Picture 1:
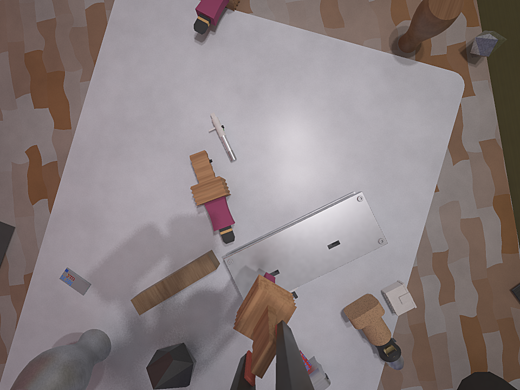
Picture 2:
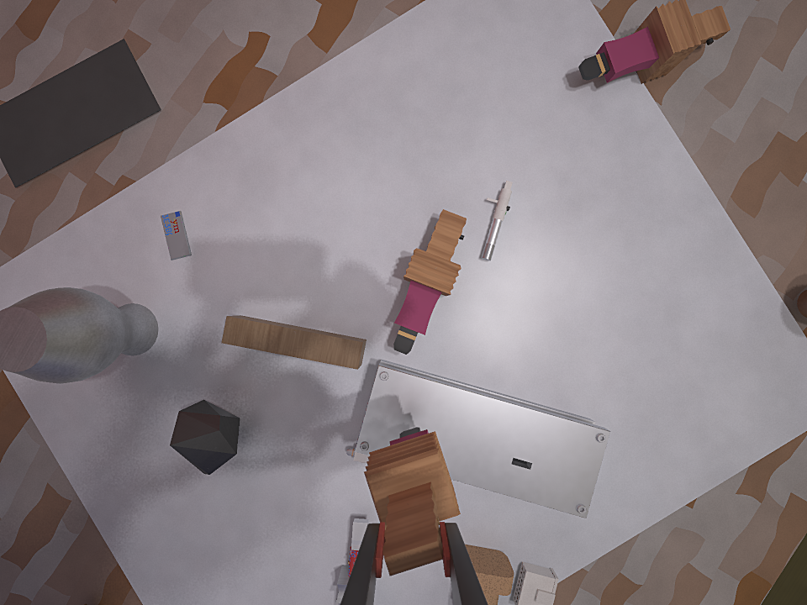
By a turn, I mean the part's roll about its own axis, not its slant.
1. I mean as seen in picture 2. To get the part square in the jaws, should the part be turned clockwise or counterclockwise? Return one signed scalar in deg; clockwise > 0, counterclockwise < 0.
17.0
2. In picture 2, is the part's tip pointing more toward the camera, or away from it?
away
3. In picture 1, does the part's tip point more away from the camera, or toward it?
away
